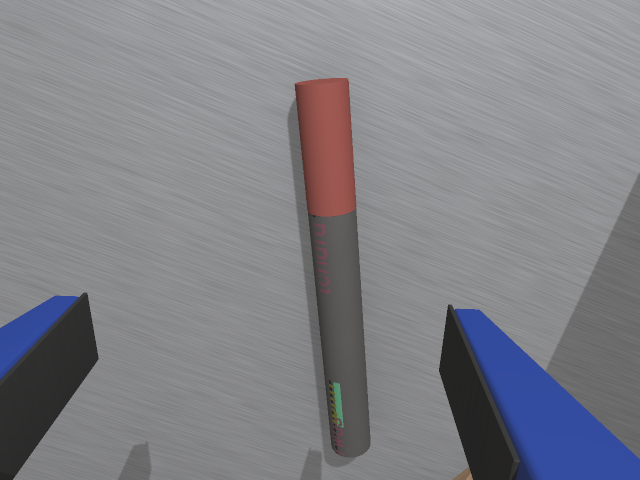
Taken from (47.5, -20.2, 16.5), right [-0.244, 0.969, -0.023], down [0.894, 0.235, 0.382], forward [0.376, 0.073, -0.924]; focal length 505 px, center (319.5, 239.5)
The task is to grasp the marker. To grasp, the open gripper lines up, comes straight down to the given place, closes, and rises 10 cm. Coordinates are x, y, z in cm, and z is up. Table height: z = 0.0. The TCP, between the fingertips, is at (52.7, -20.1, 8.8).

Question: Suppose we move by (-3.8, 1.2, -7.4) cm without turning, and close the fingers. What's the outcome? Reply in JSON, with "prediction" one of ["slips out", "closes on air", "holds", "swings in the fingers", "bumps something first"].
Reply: {"prediction": "slips out"}

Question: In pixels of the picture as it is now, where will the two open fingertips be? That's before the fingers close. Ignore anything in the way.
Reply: (257, 88) and (476, 94)
